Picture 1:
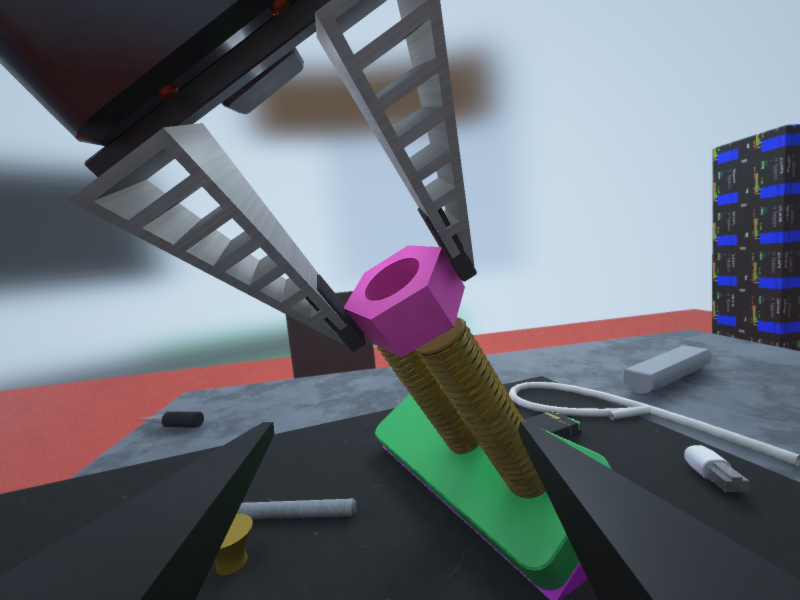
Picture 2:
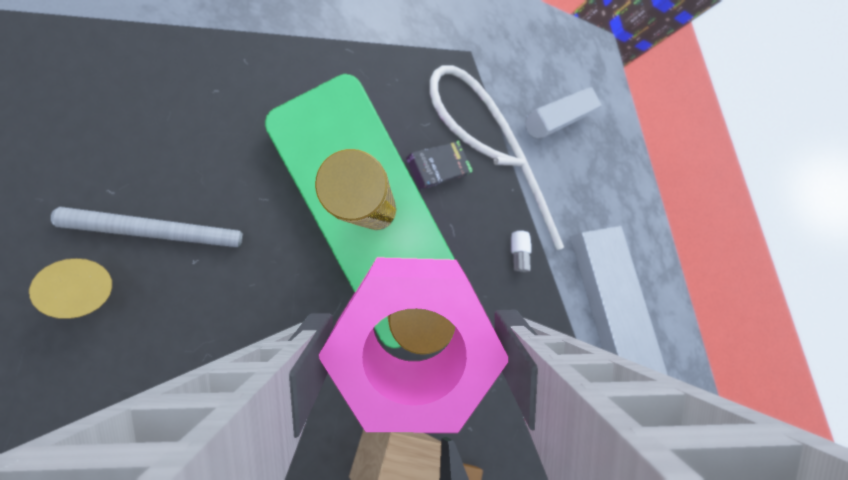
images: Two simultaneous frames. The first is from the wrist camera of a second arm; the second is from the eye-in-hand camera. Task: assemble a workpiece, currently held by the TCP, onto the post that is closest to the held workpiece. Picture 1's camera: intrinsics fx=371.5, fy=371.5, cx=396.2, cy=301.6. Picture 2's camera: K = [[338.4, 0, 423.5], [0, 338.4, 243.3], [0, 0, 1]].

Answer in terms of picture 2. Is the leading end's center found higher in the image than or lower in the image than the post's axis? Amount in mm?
1.6 mm higher

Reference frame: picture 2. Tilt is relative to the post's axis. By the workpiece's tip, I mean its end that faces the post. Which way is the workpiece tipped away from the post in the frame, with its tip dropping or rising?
rising

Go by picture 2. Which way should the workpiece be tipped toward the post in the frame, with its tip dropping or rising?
dropping

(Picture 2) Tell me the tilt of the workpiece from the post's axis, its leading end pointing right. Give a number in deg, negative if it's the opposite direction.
1

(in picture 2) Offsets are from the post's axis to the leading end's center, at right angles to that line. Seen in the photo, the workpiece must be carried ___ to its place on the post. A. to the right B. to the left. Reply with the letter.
A

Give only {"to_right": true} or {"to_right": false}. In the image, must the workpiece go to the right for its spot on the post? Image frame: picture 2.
{"to_right": true}
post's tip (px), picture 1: [438, 333]
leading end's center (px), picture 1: [417, 315]
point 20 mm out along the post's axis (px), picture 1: [414, 295]
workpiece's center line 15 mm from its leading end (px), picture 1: [398, 288]
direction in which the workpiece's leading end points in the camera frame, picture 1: [0.52, 0.71, 0.47]
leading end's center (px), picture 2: [414, 323]
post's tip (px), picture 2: [424, 319]
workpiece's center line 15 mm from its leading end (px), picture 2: [414, 347]
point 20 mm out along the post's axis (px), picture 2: [427, 337]
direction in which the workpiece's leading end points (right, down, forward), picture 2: [-0.03, -0.17, 0.99]
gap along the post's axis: 10.9 mm
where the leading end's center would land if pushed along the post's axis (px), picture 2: [413, 314]
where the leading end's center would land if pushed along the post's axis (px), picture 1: [430, 336]
